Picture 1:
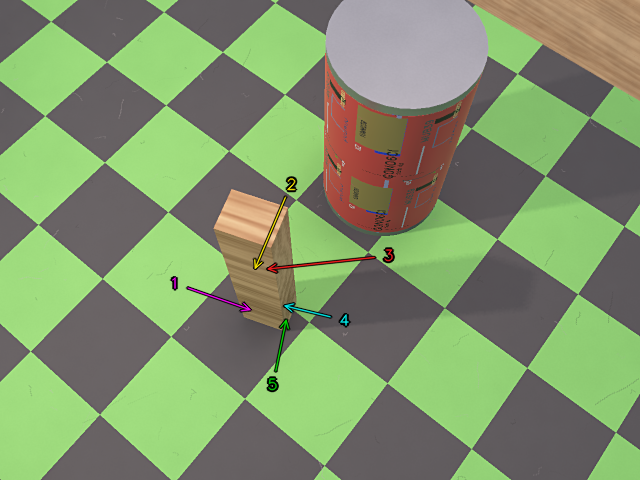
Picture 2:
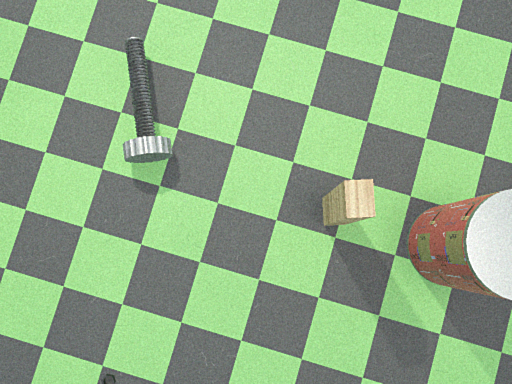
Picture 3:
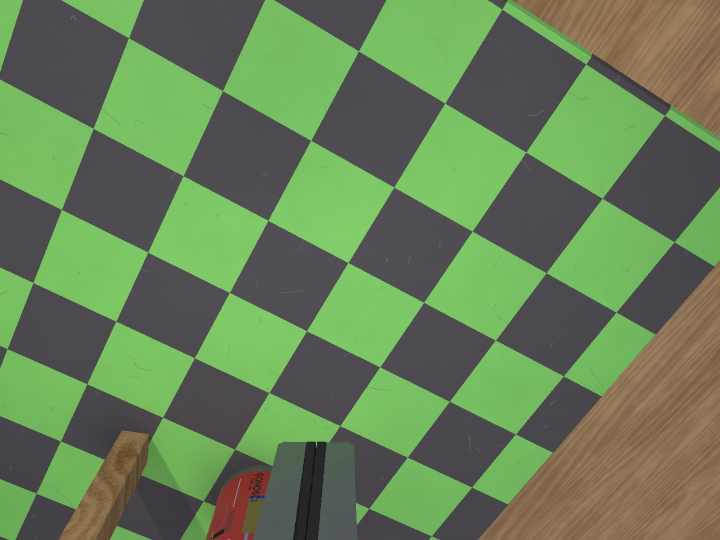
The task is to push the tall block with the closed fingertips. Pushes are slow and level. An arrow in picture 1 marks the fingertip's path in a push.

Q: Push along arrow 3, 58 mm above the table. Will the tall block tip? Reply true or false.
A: true
